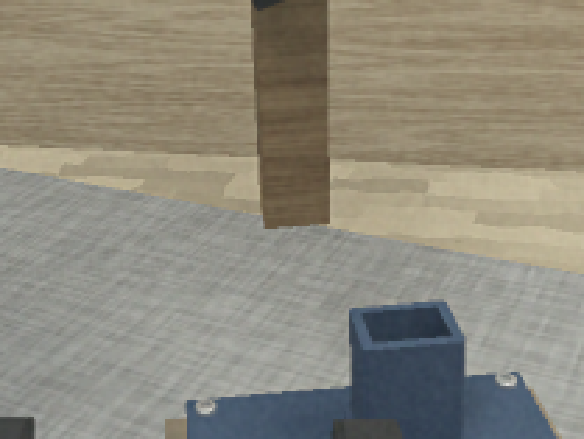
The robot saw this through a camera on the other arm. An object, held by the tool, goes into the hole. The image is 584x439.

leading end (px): (294, 215)
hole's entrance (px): (405, 324)
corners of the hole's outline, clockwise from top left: (361, 313), (437, 306), (452, 336), (372, 343)
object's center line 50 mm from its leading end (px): (289, 53)
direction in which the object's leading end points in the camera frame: [0.06, 0.89, 0.46]
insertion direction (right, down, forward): [0.07, 0.93, 0.36]
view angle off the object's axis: 58°
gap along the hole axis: 14.4 mm
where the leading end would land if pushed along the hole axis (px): (296, 260)
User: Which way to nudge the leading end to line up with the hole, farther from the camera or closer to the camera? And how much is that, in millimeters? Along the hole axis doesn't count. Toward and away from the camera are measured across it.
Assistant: closer, 34.0 mm
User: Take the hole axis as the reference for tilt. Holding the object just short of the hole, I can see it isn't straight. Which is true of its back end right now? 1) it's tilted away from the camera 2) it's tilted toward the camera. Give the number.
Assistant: 2
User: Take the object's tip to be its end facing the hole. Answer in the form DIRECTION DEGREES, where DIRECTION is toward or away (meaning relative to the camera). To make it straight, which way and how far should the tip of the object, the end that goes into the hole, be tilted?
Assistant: toward 6
